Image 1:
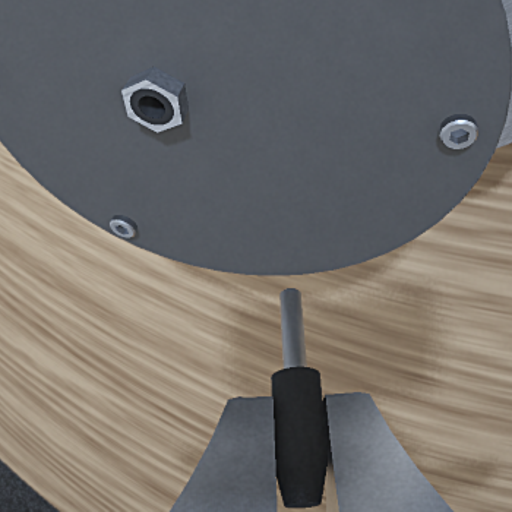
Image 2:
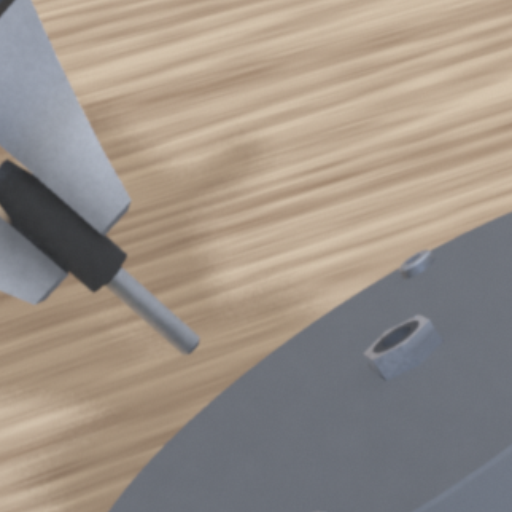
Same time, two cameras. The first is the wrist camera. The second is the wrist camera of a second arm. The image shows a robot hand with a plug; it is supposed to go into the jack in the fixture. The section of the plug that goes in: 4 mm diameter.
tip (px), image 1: [290, 291]
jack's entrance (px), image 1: [151, 107]
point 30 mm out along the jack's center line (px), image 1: [69, 254]
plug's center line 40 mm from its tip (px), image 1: [302, 497]
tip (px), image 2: [193, 348]
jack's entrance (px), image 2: [396, 337]
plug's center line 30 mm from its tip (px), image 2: [51, 221]
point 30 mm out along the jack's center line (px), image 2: [277, 155]
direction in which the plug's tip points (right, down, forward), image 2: [0.70, 0.64, 0.31]
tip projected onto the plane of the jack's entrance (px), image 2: [220, 386]
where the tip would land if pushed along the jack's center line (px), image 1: [297, 259]
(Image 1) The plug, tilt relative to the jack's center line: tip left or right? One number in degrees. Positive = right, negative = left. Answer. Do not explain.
-12
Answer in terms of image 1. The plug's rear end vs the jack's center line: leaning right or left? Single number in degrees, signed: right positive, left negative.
12
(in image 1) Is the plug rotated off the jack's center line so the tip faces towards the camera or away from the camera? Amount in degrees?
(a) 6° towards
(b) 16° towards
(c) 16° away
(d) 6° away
d
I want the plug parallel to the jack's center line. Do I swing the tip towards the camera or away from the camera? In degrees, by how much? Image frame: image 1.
towards, 6°
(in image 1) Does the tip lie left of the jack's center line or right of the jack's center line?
right
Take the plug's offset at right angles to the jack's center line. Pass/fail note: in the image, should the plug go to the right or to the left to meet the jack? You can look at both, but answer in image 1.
To the left
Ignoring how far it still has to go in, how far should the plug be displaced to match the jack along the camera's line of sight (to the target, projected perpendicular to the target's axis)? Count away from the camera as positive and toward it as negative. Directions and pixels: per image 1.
-28.5 mm
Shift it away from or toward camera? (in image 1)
Toward
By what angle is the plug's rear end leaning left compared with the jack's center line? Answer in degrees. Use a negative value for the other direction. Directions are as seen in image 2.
13
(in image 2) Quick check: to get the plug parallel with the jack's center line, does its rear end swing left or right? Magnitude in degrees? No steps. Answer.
right, 13°
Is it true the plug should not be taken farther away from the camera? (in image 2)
Yes
